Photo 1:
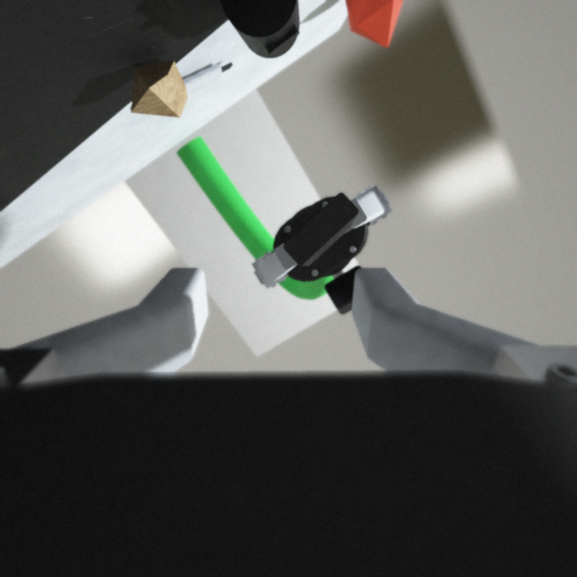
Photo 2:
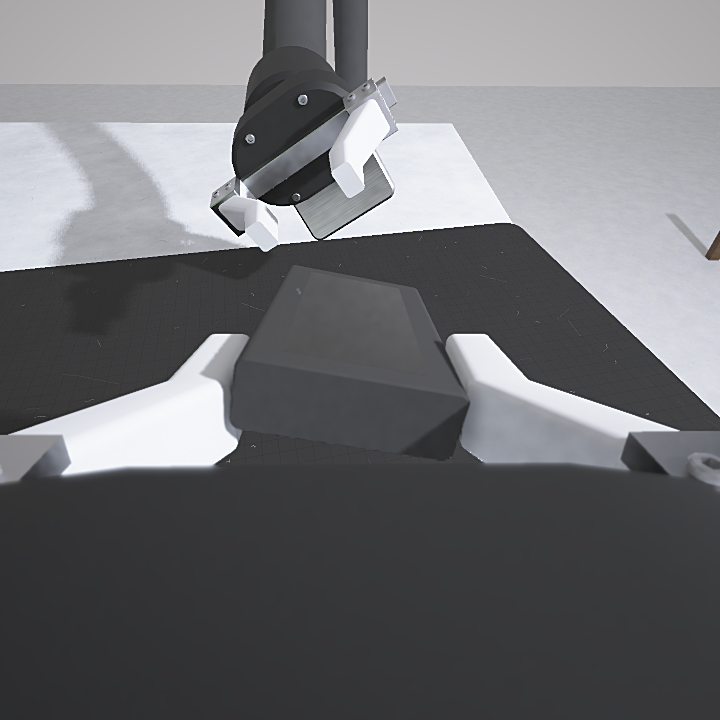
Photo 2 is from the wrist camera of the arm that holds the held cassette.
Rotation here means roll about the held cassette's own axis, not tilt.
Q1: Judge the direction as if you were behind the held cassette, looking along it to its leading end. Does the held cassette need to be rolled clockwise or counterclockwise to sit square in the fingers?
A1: counterclockwise
